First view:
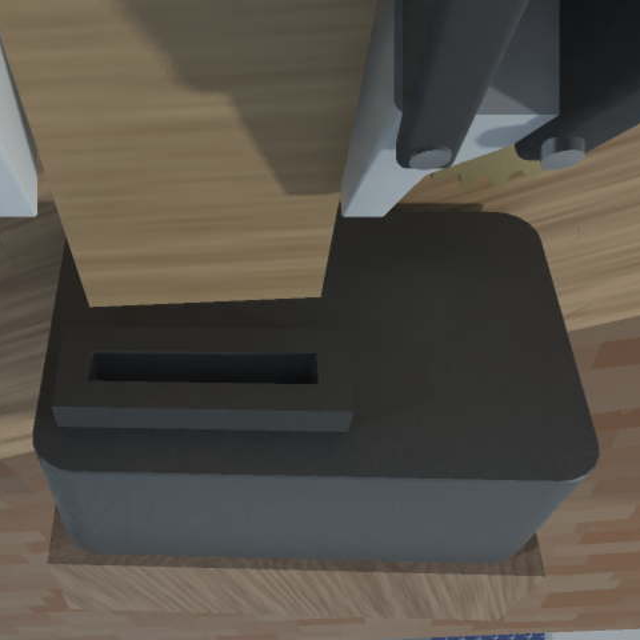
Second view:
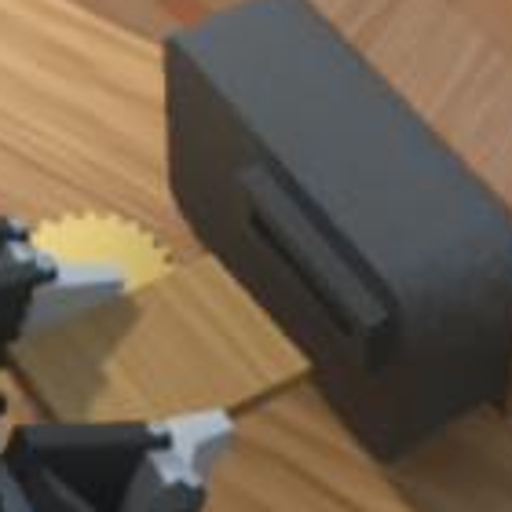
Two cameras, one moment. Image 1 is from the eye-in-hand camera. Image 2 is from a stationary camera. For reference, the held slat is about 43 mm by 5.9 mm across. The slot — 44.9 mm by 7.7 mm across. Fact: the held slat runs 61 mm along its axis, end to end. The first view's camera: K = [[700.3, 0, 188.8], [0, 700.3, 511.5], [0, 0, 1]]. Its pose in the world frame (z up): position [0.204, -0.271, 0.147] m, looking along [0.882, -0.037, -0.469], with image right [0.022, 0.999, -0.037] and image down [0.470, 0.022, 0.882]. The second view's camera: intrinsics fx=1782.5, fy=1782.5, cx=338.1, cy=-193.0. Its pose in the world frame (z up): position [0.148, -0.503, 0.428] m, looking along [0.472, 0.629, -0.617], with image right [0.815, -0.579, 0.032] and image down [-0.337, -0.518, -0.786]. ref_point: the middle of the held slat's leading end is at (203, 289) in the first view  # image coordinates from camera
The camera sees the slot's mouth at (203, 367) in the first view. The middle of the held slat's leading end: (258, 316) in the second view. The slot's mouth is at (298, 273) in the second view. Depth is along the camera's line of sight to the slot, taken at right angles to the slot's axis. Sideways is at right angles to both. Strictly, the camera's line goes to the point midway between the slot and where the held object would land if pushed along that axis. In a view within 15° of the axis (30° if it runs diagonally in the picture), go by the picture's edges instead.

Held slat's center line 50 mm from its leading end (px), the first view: (186, 33)
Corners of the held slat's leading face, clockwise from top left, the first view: (91, 281), (318, 271), (320, 297), (89, 307)
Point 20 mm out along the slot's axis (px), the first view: (202, 291)
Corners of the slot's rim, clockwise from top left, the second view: (249, 204), (350, 326), (349, 345), (249, 223)
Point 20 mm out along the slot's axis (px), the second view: (231, 310)
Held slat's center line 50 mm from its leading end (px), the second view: (88, 397)
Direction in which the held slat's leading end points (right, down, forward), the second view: [0.78, -0.22, 0.59]
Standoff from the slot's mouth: 1.19 cm
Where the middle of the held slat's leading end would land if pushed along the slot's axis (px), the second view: (297, 294)
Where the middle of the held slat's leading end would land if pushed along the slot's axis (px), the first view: (204, 333)
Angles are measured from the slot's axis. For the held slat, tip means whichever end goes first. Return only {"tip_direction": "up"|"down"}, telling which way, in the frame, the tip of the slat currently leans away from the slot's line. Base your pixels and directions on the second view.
{"tip_direction": "down"}
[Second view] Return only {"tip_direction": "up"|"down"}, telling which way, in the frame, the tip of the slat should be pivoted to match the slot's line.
{"tip_direction": "up"}
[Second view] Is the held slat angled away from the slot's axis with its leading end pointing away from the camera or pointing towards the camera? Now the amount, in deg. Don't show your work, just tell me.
Away, 9.4 degrees
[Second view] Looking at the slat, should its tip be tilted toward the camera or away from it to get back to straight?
toward
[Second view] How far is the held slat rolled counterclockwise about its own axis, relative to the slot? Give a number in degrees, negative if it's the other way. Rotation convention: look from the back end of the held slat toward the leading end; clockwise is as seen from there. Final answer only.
+2.2
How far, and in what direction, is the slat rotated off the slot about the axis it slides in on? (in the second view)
2.2 degrees counterclockwise
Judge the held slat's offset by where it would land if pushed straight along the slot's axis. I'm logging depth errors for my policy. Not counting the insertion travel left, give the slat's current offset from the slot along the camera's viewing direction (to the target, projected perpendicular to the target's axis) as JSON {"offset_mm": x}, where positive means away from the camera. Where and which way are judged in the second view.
{"offset_mm": 7.4}
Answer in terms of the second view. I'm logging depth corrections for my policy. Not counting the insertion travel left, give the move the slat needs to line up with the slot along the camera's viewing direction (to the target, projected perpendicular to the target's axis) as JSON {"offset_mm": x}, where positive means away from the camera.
{"offset_mm": -7.4}
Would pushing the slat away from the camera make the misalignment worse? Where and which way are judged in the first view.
Yes
